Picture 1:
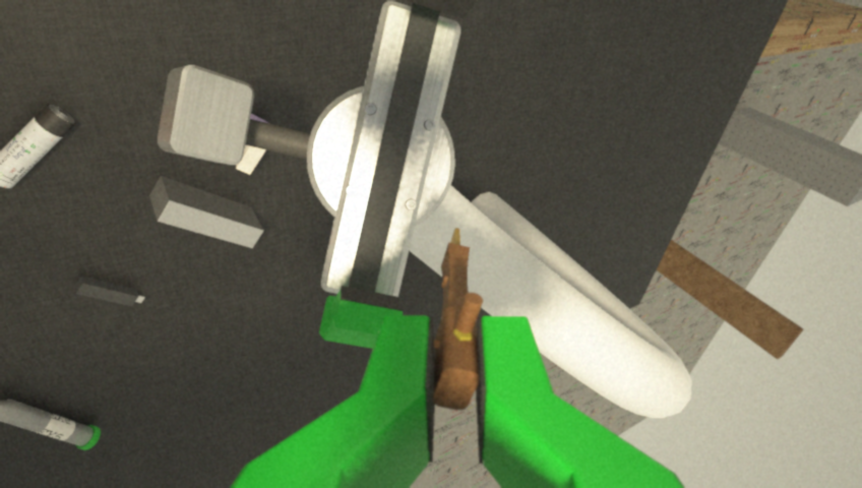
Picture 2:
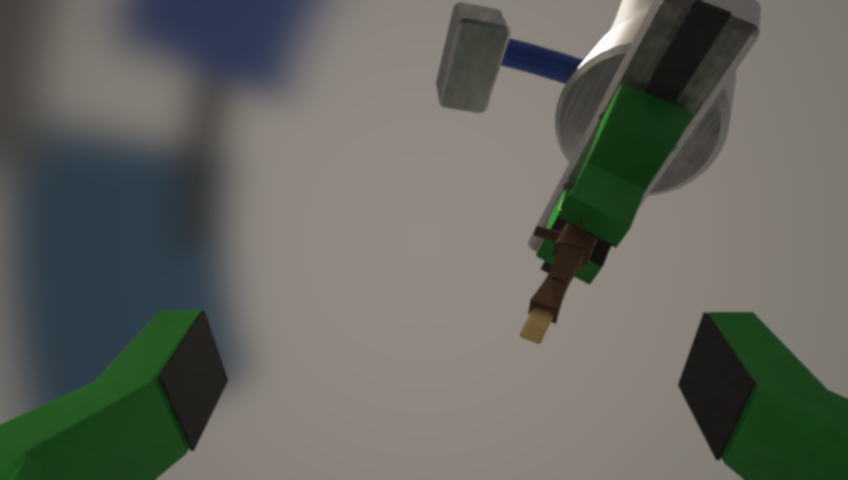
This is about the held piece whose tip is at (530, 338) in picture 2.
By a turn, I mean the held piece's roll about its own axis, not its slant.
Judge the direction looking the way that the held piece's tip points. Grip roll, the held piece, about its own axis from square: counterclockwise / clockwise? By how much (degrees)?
15.4° clockwise
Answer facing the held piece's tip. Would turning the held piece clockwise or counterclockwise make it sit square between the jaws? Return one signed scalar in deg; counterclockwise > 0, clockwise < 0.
-15.4
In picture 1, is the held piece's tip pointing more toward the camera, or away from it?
away
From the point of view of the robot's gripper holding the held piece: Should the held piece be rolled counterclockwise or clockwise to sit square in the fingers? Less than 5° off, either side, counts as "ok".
counterclockwise
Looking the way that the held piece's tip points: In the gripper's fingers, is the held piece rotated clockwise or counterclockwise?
clockwise
